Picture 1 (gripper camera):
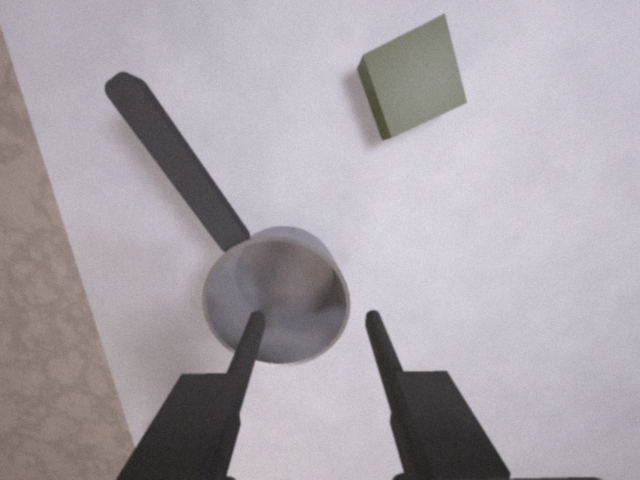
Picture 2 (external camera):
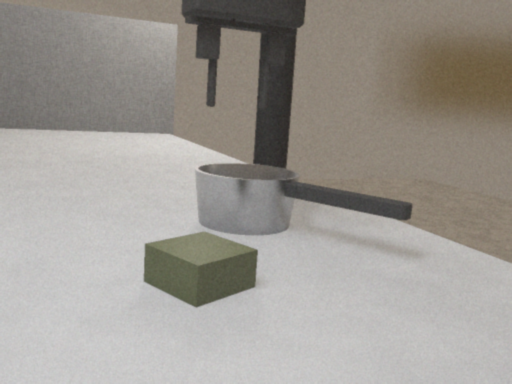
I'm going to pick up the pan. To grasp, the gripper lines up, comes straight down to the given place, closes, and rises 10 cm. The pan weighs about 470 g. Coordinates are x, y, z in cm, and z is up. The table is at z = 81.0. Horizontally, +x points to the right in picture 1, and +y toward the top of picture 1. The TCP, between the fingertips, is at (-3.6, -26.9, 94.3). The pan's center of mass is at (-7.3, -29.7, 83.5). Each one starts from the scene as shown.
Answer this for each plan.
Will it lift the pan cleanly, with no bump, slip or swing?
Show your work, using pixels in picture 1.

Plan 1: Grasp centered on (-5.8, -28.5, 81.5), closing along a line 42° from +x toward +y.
Open fingertips: (275, 274) and (312, 242)
Their height above the table: 0.5 cm
Way in: a finger hits the pan at (316, 251).
Answer: No

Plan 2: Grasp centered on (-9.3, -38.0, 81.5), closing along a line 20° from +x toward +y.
Open fingertips: (243, 346) and (286, 332)
Their height above the table: 0.5 cm
Way in: a finger hits the pan at (281, 366).
Answer: No

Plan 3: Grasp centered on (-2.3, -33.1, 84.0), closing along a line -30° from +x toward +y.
Open fingertips: (306, 301) and (351, 323)
Their height above the table: 3.0 cm
Way in: clear.
The fingers overlap it by 3.1 cm from their tips.
Width at the pads: 0.7 cm
Once gripped, the pads press on it head-on.
Weight: about 470 g
Center of mass: (276, 278), 6.5 cm horizontally from the middle of where it's gripped
The pads can hold that.
Answer: Yes

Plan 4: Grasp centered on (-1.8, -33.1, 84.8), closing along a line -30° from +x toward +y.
Open fingertips: (310, 305) and (357, 328)
Their height above the table: 3.8 cm
Way in: clear.
The fingers overlap it by 2.4 cm from their tips.
Width at the pads: 0.5 cm
Once gripped, the pads press on it head-on.
Weight: about 470 g
Center of mass: (276, 278), 6.6 cm horizontally from the middle of where it's gripped
The pads can hold that.
Answer: Yes

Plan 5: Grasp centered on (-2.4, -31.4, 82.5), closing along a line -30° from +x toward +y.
Open fingertips: (304, 278) and (348, 300)
Their height above the table: 1.5 cm
Way in: clear.
The fingers overlap it by 4.7 cm from their tips.
Width at the pads: 1.1 cm
Once gripped, the pads press on it about 15° from head-on.
Weight: about 470 g
Center of mass: (276, 278), 6.3 cm horizontally from the middle of where it's gripped
That's more twist than the pads can resist.
Answer: No

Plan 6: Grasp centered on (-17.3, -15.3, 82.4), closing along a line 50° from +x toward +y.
Open fingertips: (131, 137) and (162, 84)
Their height above the table: 1.4 cm
Way in: clear.
The fingers overlap it by 4.4 cm from their tips.
Width at the pads: 2.3 cm
Once gripped, the pads press on it about 10° from head-on.
Weight: about 470 g
Center of mass: (276, 278), 17.9 cm horizontally from the middle of where it's gripped
That's more twist than the pads can resist.
Answer: No
